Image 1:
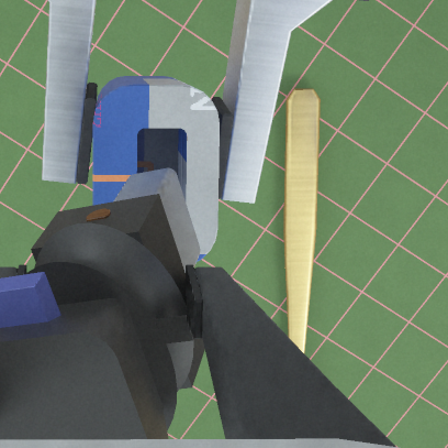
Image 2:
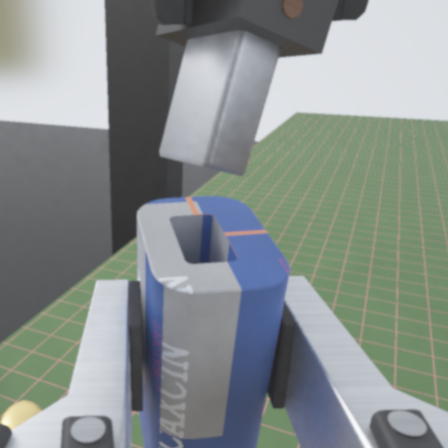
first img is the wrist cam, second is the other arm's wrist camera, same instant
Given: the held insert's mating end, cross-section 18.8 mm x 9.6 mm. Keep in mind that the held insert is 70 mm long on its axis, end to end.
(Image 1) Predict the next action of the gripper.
Swing the held insert's rear end 17° right and 18° up in the image, pivoting on its tip. Roll it 16° clockwise, as seen from its rear end. Shift the held insert 5.5 mm up in the image. Then push it straight in.
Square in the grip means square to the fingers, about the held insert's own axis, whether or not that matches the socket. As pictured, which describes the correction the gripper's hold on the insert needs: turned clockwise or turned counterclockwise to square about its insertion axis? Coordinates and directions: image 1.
It needs to be turned clockwise.
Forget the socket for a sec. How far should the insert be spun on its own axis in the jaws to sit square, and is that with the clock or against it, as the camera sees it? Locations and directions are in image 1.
19 degrees with the clock
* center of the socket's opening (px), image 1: x=161, y=175
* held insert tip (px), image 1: x=165, y=213
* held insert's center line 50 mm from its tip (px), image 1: x=83, y=375
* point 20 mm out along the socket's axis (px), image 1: x=168, y=190
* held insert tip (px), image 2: x=198, y=165
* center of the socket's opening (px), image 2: x=201, y=236
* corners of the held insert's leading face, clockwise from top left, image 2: x=157, y=155, x=204, y=166, x=244, y=177, x=194, y=164
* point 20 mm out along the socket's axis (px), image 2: x=208, y=139
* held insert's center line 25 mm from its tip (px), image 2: x=234, y=32
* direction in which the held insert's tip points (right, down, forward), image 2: [-0.24, 0.95, 0.19]
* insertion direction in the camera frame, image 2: [0.01, 0.85, 0.53]
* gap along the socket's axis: 12.8 mm
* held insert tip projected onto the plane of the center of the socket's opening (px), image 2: x=195, y=224
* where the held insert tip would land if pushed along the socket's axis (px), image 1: x=161, y=202
